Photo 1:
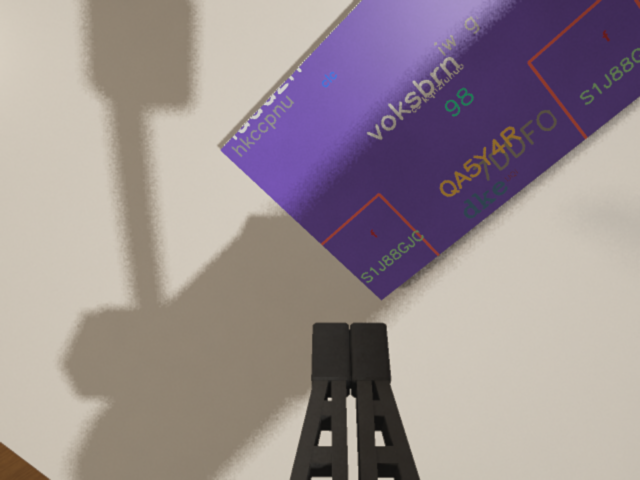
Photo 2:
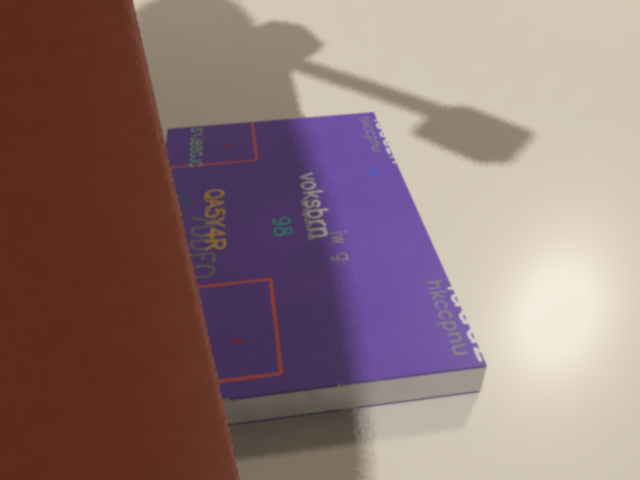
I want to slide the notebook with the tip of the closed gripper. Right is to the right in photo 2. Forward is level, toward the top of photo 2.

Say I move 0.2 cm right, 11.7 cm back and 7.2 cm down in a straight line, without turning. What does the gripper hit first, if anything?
Nothing
